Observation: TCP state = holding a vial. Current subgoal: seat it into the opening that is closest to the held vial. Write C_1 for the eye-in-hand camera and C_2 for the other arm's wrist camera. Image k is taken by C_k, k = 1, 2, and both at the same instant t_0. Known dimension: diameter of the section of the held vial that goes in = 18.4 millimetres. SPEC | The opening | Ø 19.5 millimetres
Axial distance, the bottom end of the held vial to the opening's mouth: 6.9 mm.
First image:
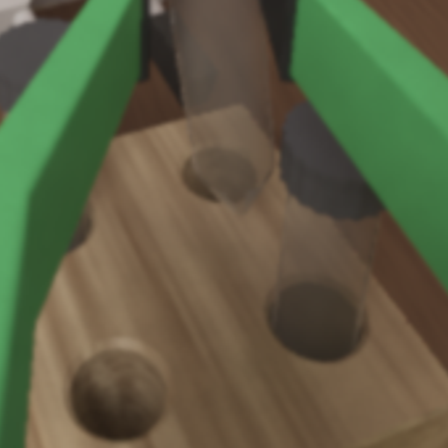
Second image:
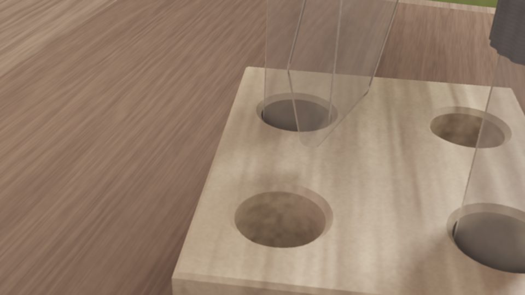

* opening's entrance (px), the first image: [219, 170]
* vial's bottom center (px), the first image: [239, 207]
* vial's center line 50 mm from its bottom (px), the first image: [221, 50]
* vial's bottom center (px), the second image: [309, 142]
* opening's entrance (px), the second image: [280, 212]
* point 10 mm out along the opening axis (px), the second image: [282, 173]
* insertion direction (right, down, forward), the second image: [-0.03, 0.85, 0.53]
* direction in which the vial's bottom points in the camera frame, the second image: [-0.21, 0.84, 0.51]
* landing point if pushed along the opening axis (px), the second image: [307, 167]
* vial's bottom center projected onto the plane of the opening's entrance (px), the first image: [237, 228]

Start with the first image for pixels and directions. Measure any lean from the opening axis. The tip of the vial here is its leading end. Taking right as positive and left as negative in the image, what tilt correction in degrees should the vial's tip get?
-8°

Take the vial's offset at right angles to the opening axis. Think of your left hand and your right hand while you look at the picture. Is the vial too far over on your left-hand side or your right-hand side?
It's too far over on the right-hand side.

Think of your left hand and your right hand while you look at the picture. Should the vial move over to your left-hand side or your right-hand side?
It should move over to the left-hand side.

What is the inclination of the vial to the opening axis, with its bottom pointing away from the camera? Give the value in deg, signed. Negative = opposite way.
7

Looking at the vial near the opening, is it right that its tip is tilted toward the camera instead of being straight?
No

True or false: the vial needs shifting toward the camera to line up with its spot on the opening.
False

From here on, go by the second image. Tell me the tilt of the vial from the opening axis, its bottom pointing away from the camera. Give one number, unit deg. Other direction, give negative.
-1

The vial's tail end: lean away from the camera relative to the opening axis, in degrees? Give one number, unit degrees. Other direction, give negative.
1
